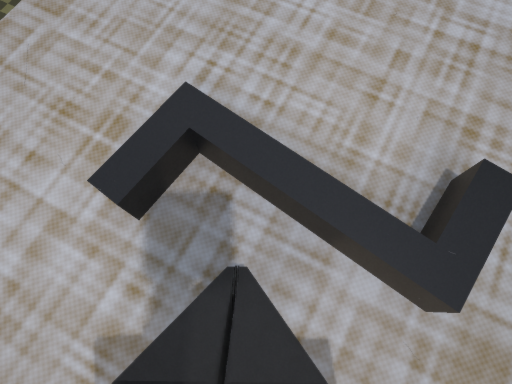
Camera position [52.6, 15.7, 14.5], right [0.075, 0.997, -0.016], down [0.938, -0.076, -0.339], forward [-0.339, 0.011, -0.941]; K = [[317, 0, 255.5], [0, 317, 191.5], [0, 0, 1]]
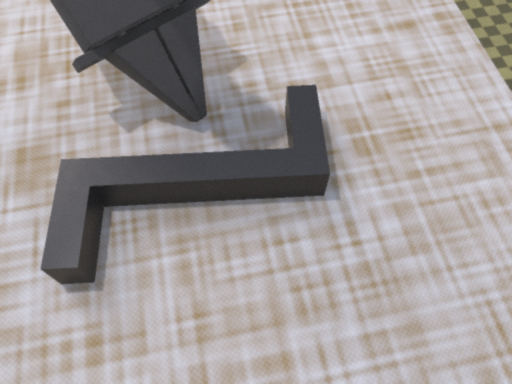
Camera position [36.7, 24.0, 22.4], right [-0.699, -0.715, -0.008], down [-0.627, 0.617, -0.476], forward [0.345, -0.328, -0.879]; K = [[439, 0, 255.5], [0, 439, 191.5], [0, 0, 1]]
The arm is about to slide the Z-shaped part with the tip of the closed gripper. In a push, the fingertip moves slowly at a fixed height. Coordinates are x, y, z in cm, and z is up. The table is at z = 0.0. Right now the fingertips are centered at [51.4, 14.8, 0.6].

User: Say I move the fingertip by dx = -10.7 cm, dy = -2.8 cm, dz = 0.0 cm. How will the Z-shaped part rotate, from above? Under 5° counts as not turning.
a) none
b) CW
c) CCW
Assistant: b

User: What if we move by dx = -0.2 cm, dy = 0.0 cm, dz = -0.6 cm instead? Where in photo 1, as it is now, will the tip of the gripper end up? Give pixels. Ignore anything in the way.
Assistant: [238, 274]
